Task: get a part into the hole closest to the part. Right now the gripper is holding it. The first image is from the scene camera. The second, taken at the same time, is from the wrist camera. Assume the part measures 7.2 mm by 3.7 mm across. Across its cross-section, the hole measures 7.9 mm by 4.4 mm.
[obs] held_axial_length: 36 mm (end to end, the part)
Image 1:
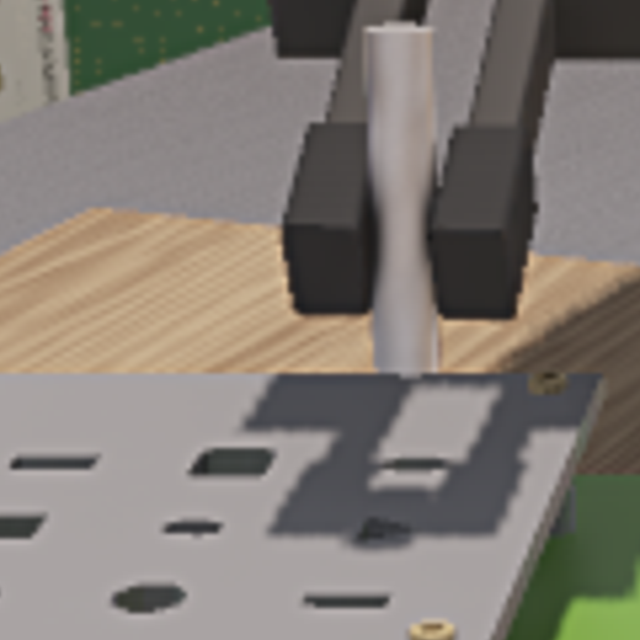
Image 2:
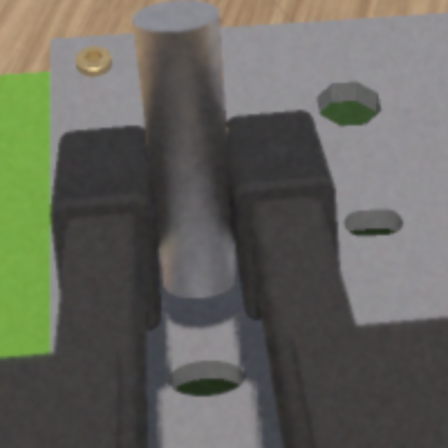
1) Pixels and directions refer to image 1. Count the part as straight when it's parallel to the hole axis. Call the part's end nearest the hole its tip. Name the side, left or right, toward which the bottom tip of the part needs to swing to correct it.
right

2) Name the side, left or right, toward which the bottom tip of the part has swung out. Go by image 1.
left

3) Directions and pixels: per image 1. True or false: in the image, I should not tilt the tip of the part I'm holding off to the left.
True

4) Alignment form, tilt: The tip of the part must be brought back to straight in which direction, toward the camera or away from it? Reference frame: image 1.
The tip must be brought back 2.0° away from the camera.

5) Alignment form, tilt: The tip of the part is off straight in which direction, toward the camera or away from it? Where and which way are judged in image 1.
The tip is off straight by 2.0° toward the camera.

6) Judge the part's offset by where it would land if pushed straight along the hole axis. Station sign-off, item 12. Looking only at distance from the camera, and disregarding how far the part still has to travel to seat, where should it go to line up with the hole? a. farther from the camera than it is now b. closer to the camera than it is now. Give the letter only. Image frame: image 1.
a

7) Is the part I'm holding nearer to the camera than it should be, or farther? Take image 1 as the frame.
It's nearer than it should be.

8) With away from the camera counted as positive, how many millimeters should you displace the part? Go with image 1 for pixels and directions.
2.9 mm
